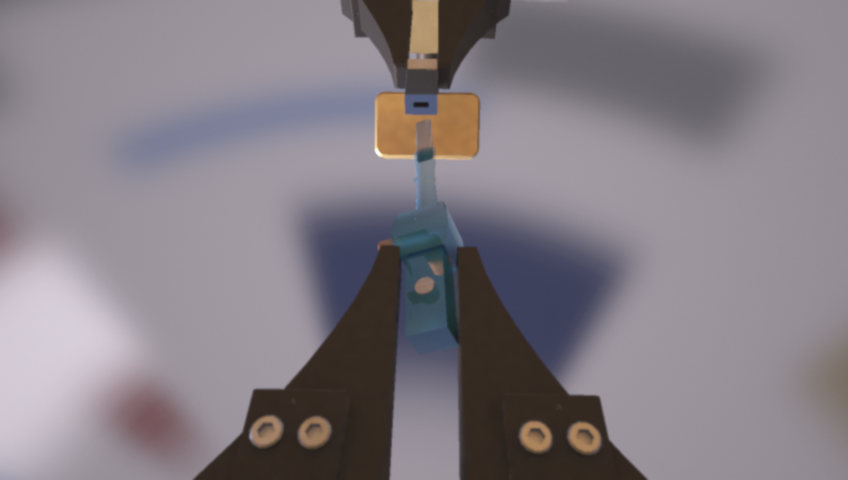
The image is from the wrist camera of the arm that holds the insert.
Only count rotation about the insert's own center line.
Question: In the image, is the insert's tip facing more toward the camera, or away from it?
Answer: Away
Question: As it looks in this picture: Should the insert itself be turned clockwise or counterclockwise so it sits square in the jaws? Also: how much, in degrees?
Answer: Clockwise, 21°
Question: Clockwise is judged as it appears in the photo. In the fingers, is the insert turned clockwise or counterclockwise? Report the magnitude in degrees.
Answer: Counterclockwise, 21°
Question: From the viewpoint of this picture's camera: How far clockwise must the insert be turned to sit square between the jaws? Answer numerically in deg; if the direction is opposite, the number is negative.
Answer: 21
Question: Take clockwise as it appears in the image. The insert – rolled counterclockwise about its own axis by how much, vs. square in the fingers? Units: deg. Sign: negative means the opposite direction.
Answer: 21
